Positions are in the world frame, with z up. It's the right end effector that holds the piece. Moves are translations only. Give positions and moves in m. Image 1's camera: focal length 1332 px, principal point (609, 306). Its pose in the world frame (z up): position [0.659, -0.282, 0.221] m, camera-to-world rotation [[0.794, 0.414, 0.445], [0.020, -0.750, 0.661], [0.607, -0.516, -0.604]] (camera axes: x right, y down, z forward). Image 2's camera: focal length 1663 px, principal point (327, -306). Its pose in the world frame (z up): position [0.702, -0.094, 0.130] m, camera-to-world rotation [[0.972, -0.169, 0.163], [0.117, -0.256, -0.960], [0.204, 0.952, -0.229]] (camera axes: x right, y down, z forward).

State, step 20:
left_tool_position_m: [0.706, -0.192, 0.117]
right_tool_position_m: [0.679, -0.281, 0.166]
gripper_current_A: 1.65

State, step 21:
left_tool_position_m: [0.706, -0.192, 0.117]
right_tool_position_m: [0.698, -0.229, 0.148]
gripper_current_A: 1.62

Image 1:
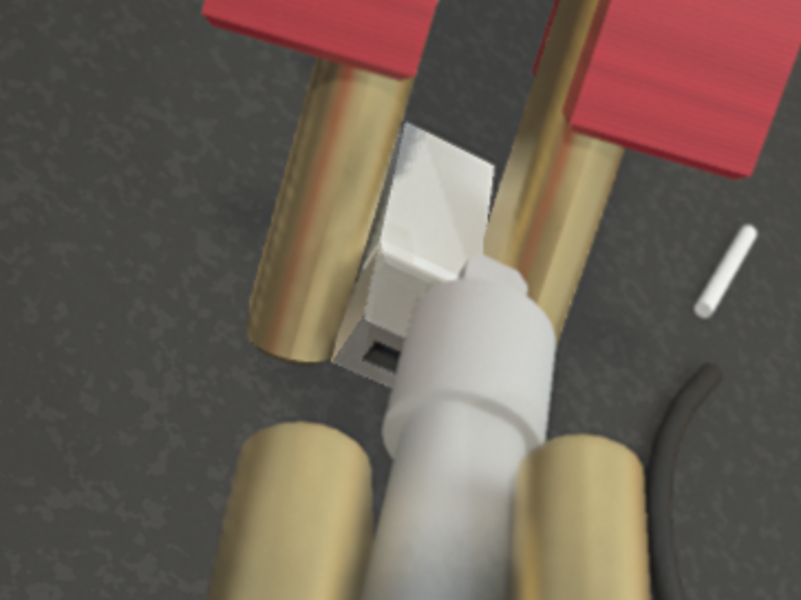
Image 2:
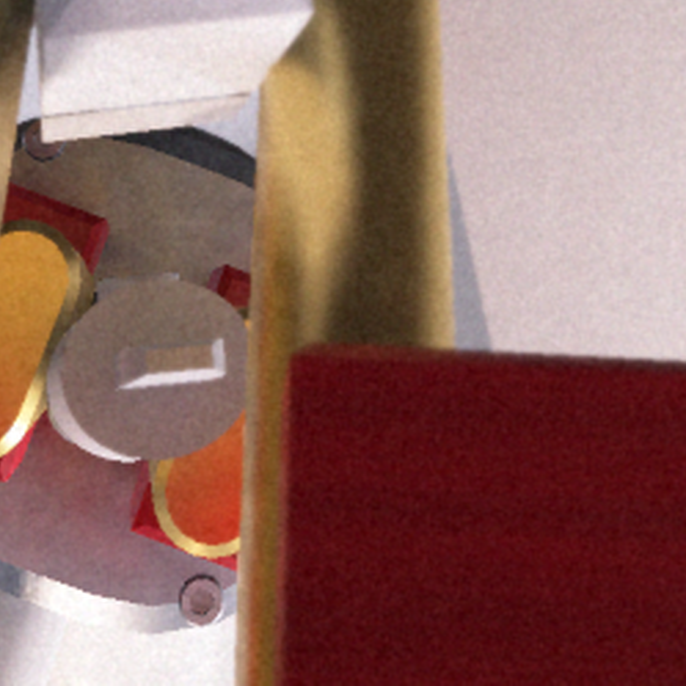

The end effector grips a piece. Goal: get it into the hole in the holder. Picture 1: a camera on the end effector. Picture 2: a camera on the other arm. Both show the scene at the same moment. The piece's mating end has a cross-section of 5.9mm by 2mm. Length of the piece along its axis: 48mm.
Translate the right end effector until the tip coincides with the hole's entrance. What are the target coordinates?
[0.698, -0.229, 0.131]
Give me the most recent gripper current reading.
1.62 A
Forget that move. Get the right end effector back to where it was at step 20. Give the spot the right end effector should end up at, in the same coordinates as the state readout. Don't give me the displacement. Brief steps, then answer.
Now at [0.698, -0.229, 0.148]
Move by [-0.019, -0.052, 0.018]
x: 0.698 - 0.019 = 0.679
y: -0.229 - 0.052 = -0.281
z: 0.148 + 0.018 = 0.166
Answer: [0.679, -0.281, 0.166]
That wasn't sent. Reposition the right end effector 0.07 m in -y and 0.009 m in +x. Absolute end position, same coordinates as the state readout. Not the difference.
[0.707, -0.299, 0.148]
